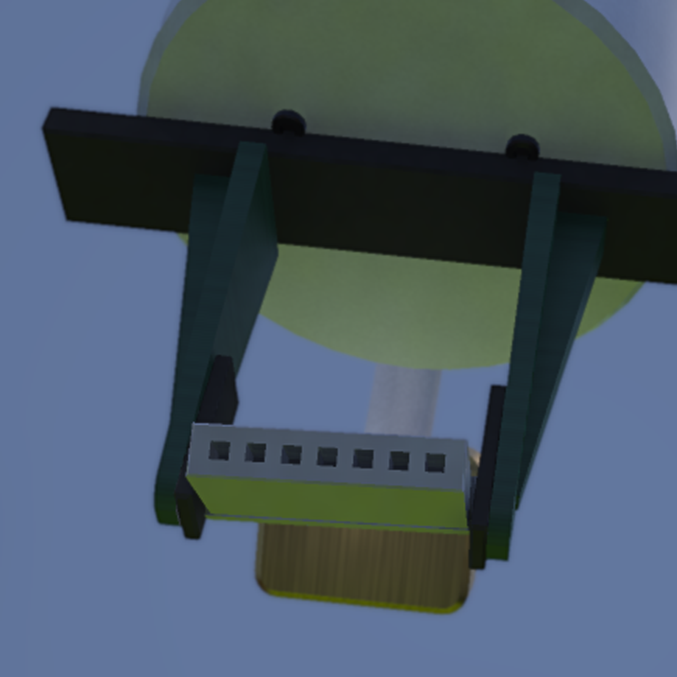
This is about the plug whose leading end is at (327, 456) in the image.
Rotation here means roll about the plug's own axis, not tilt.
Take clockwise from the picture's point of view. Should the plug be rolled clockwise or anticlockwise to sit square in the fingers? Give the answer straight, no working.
Clockwise

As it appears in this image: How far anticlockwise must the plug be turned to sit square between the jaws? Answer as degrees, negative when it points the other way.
-3
